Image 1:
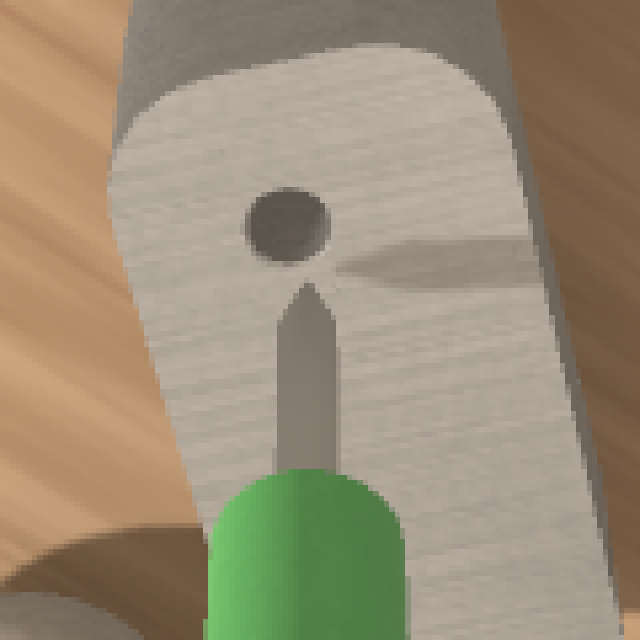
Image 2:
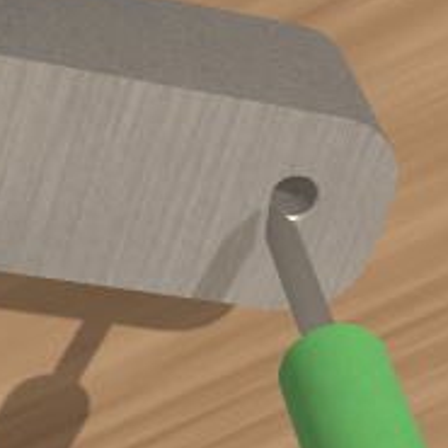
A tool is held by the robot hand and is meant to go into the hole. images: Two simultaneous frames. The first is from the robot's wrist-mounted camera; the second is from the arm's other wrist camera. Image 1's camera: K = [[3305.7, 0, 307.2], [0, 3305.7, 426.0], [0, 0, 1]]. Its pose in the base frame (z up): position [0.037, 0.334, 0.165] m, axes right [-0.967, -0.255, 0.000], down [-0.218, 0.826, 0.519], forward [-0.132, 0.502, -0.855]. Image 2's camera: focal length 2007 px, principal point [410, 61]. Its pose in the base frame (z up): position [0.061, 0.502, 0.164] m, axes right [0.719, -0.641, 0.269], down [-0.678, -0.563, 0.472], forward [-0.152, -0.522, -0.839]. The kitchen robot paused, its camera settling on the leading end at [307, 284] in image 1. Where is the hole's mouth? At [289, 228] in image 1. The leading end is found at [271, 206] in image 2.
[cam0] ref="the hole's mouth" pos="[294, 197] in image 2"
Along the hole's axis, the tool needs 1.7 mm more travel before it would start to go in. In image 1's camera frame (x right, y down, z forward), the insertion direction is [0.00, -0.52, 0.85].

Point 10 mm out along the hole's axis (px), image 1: [288, 327]
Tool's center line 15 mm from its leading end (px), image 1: [307, 445]
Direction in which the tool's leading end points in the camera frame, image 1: [0.00, -0.53, 0.85]
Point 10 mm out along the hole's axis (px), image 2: [320, 260]
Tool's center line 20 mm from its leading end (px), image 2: [322, 341]
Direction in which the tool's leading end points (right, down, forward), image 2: [-0.26, -0.47, 0.84]
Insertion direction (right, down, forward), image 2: [-0.27, -0.47, 0.84]
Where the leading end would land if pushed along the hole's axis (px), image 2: [267, 196]
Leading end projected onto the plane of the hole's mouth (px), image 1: [307, 269]

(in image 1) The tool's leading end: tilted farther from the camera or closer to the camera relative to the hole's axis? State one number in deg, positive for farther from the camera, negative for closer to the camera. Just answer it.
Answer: -0.7

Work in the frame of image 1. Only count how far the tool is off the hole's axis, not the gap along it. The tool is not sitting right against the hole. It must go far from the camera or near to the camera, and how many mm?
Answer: Near to the camera, by 2.3 mm.

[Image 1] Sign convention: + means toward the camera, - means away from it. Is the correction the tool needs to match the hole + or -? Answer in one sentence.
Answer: The correction is +.

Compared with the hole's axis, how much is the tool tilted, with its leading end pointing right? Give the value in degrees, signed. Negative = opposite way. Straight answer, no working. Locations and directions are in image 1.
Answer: 0.0

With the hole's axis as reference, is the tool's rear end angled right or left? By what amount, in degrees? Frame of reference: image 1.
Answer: 0.0 degrees

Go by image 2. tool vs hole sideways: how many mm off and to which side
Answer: 2.2 mm, left

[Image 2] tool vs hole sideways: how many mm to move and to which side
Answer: 2.2 mm, right
